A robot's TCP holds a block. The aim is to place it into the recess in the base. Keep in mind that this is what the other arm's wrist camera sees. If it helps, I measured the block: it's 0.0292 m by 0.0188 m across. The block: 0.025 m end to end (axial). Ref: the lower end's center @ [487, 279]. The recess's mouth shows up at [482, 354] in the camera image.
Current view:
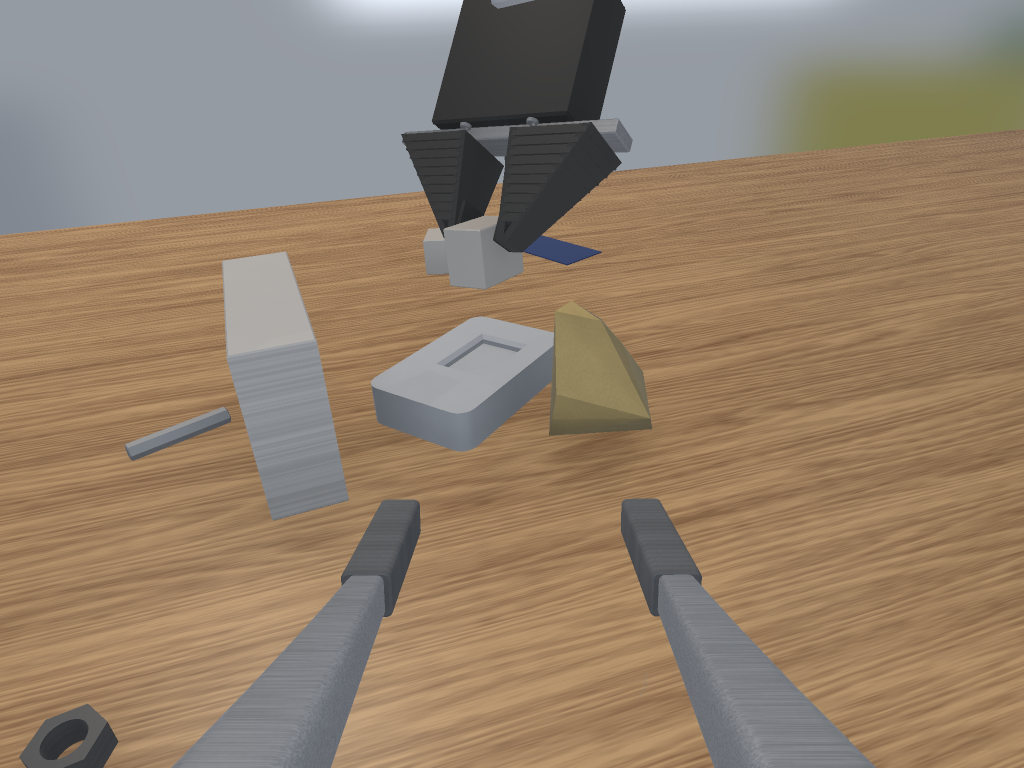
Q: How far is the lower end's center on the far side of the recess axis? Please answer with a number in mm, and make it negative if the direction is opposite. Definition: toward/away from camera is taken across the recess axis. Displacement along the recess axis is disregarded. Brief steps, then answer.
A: Lower end at [487, 279], recess at [482, 354]
Gap along the axis ≈ 37.4 mm
Pushed straight in, it lands at [492, 355]
Its miss has a component of 2.2 px to the near side
Scale that way ≈ 0.97 px/mm
Offset = 2.2 / 0.97 = 2.3 mm
=> -2.3
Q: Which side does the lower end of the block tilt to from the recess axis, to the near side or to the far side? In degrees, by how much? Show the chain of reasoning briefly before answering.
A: Lower end at [487, 279]
20 mm back along its center line: [483, 233]
If it were straight, that would be at [485, 234]
The difference has a component of 1.4 px to the far side
At about 0.69 px/mm, that's 1.4 / 0.69 = 2.0 mm
Its rear end leans asin(2.0 / 20) = 6° that way, so its lower end points to the near side
=> near side, 6°
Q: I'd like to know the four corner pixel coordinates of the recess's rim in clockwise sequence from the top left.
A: [442, 363], [483, 335], [521, 345], [482, 374]
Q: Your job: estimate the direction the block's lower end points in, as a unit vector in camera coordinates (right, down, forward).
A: [0.08, 0.91, 0.40]
